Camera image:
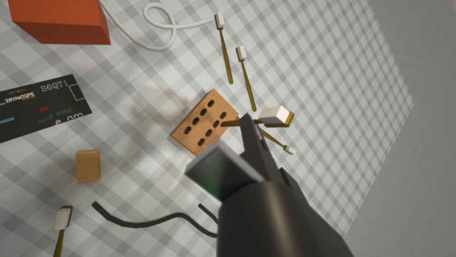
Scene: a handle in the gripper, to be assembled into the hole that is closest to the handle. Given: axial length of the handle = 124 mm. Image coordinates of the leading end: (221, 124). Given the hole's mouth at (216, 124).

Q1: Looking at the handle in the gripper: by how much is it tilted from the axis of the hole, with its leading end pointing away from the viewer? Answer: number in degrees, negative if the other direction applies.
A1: -1
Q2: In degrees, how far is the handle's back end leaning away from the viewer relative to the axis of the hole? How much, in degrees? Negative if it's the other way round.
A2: 1
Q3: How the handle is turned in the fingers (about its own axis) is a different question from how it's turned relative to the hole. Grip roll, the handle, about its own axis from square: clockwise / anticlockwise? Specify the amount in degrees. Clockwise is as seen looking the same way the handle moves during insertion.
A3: Can't tell exactly from this view: probably between 15° clockwise and 30° anticlockwise. A closer look or another angle would help.
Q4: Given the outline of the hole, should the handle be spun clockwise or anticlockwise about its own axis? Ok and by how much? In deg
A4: Hard to tell from this view: somewhere between 24° clockwise and 21° anticlockwise. A closer look or another angle would help.
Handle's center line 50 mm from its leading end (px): (239, 123)
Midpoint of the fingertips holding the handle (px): (248, 121)
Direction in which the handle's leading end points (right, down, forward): [-0.40, 0.02, 0.92]
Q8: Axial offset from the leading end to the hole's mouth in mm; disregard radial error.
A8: Hard to tell at this size: roughly 7 to 33 mm. A closer look would help.
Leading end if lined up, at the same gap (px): (222, 123)
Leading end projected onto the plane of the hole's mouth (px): (215, 124)
